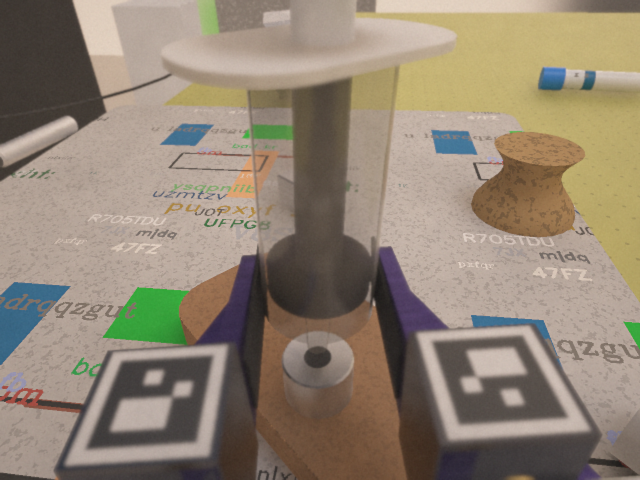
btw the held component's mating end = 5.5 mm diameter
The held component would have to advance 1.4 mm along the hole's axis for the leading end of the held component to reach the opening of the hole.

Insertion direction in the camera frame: [0.02, 0.82, 0.57]
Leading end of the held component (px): (317, 345)
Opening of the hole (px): (317, 356)
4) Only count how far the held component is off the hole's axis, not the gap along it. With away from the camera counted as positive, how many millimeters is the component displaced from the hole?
1.9 mm
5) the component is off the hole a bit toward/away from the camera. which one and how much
away, 1.9 mm
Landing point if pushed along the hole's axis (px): (317, 350)
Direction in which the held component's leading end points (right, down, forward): [-0.01, 0.82, 0.57]
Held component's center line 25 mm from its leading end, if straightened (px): (314, 256)
